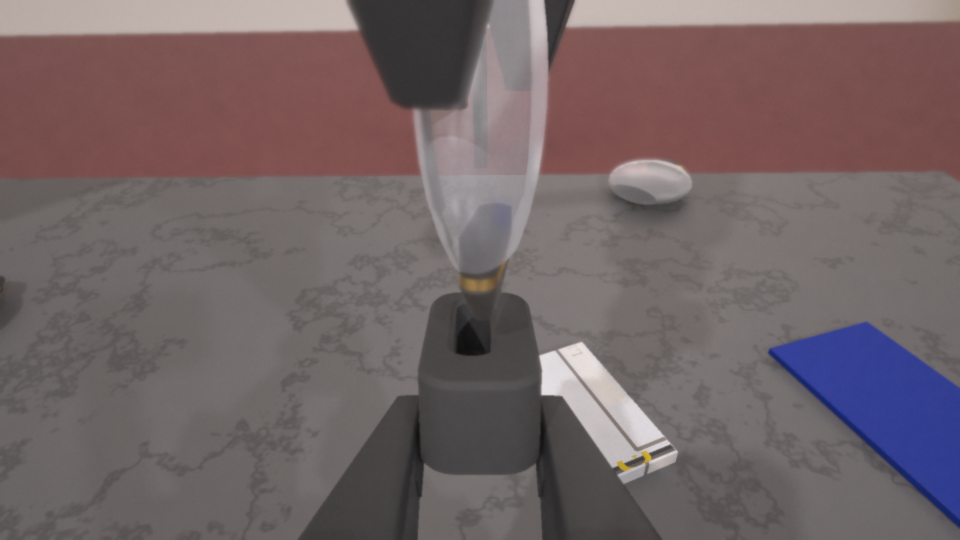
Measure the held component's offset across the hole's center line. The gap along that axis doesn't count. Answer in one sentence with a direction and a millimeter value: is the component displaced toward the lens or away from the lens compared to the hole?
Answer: It is displaced 6.7 mm toward the lens.
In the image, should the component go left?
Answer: Yes
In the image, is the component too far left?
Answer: No
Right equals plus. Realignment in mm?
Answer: -2.6 mm
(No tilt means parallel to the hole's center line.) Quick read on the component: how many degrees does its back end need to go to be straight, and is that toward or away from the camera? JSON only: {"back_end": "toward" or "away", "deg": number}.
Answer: {"back_end": "away", "deg": 2}
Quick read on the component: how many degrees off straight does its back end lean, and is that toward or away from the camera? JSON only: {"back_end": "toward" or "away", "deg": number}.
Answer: {"back_end": "toward", "deg": 2}
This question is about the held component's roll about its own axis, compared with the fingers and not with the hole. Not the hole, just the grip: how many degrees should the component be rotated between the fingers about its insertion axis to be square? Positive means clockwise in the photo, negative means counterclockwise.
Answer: 5°
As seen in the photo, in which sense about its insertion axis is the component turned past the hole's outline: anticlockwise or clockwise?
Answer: clockwise
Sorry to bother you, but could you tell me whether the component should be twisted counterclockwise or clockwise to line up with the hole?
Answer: Counterclockwise
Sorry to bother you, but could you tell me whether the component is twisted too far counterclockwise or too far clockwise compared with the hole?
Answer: Clockwise
